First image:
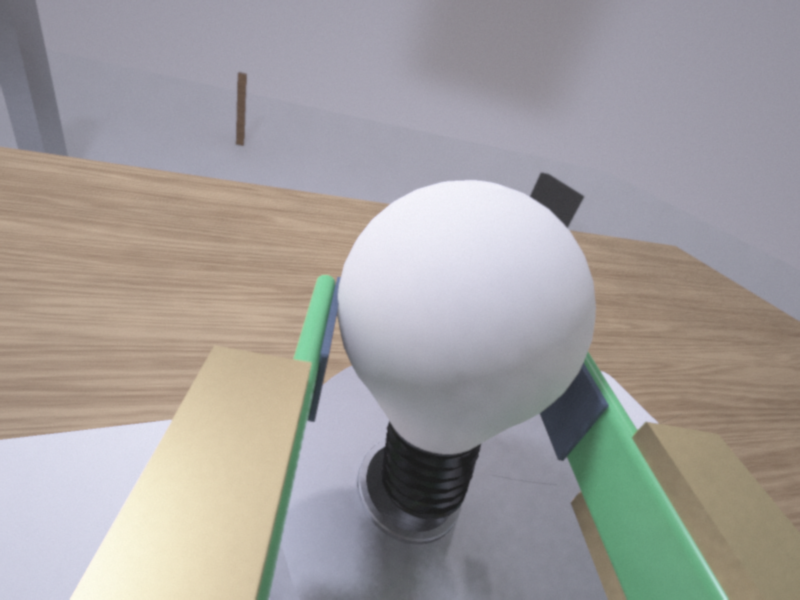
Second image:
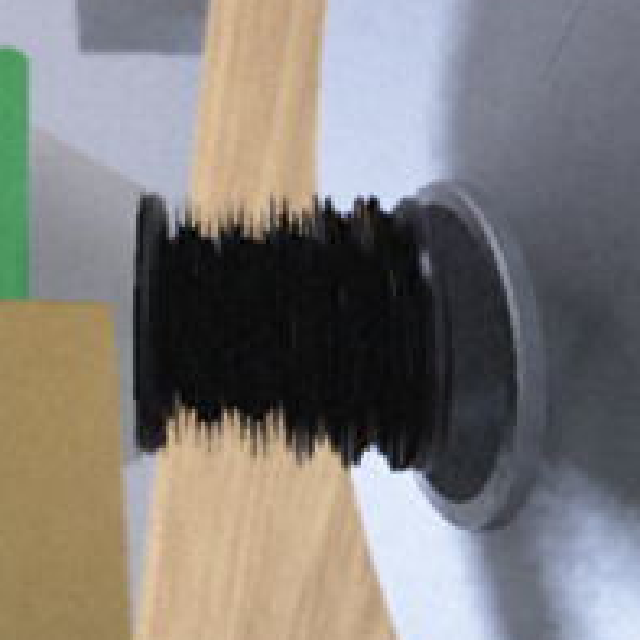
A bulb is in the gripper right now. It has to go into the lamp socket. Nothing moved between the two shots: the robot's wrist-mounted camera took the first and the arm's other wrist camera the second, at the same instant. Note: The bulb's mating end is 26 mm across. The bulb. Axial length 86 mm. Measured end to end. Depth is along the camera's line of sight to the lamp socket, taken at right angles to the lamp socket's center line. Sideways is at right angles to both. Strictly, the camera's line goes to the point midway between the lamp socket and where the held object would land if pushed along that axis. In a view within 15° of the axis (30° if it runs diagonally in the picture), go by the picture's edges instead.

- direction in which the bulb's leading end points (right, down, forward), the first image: [-0.10, 0.89, 0.45]
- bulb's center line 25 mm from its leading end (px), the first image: (436, 416)
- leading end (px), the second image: (423, 331)
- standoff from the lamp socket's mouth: 2 mm
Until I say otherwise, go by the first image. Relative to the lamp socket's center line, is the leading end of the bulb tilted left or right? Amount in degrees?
10 degrees right
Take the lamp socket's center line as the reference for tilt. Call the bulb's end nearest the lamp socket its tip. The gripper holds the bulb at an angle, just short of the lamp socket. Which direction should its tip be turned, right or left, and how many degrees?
Left, 10 degrees
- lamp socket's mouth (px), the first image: (411, 482)
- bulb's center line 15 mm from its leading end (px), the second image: (257, 324)
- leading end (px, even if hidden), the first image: (423, 480)
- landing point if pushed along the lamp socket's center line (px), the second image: (449, 332)
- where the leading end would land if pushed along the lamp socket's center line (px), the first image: (421, 484)
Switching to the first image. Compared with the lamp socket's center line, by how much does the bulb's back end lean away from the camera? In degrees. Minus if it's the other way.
2
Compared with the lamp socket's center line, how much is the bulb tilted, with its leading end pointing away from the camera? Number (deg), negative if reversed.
-2
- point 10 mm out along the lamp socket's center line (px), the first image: (420, 463)
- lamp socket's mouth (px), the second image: (438, 348)
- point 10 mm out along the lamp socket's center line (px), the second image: (333, 346)
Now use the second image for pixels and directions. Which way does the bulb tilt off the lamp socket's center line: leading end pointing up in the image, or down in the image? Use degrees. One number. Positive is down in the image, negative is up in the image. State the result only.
2
